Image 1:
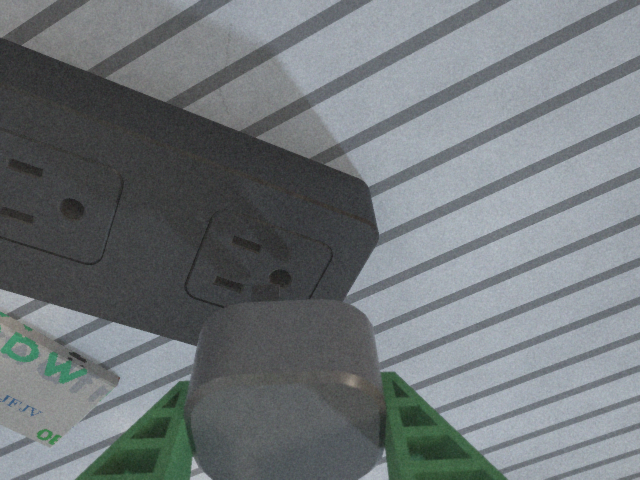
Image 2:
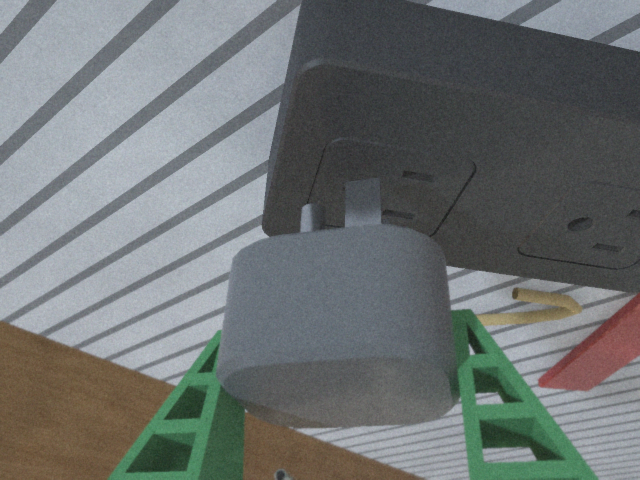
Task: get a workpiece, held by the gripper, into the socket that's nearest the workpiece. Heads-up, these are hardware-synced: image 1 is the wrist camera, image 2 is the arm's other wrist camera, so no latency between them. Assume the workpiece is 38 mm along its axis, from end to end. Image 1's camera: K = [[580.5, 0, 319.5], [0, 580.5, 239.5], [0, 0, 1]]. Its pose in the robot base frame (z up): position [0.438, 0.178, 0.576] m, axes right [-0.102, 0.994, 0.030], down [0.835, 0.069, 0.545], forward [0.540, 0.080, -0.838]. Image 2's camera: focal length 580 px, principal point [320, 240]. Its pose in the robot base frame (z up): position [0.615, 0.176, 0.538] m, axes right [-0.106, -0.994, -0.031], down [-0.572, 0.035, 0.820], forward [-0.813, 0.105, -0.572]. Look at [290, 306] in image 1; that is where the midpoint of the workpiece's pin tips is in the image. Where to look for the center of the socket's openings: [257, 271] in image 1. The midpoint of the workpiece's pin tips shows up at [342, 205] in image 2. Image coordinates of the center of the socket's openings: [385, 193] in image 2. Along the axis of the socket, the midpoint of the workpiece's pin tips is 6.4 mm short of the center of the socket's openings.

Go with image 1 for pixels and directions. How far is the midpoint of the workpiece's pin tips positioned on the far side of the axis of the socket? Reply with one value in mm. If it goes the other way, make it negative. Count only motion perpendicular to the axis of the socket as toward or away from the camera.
5.0

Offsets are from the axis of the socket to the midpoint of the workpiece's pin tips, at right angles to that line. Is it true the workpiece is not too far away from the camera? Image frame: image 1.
No

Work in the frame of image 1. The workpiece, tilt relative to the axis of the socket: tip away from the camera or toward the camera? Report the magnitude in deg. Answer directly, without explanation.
0 deg

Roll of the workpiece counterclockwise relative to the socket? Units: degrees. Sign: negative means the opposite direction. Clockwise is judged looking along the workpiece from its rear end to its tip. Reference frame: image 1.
26

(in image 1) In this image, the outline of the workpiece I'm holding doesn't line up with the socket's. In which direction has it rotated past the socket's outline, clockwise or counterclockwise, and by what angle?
Counterclockwise, 26°.
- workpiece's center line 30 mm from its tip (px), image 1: [287, 404]
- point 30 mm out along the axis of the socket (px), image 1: [248, 360]
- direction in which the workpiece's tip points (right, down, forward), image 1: [-0.03, -0.55, 0.84]
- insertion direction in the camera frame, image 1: [-0.03, -0.55, 0.84]
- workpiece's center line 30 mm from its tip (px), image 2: [341, 348]
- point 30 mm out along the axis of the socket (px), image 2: [391, 325]
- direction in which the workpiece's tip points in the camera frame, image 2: [0.03, -0.82, 0.57]
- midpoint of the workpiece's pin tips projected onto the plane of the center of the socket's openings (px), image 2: [343, 180]
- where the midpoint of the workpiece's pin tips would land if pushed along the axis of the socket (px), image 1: [290, 289]
